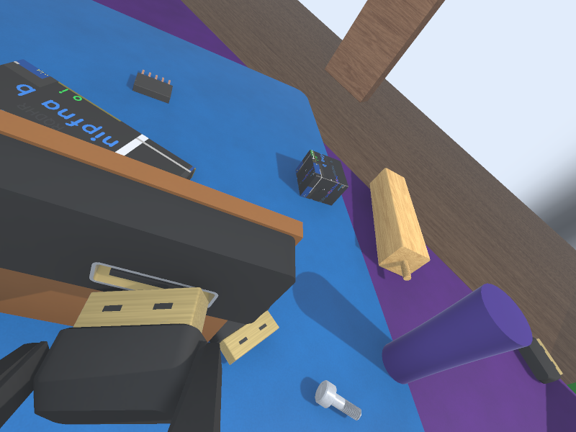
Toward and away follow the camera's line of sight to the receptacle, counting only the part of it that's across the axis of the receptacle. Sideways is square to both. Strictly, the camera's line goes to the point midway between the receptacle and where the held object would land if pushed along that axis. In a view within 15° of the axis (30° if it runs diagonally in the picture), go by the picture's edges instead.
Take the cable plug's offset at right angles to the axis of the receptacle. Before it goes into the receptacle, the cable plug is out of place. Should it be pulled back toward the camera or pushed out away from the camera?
Pulled back
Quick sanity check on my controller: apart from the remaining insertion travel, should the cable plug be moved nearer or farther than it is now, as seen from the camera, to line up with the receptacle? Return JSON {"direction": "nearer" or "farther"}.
{"direction": "nearer"}
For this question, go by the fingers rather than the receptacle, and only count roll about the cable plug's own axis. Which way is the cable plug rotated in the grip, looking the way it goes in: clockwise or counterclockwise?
counterclockwise
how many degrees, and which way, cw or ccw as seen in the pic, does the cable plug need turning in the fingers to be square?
7° cw
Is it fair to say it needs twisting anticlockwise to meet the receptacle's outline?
No
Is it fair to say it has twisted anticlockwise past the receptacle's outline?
Yes
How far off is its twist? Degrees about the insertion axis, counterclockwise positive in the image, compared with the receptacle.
+35
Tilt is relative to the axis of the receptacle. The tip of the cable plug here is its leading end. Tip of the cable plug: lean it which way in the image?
Left
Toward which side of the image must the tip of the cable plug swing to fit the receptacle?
Left
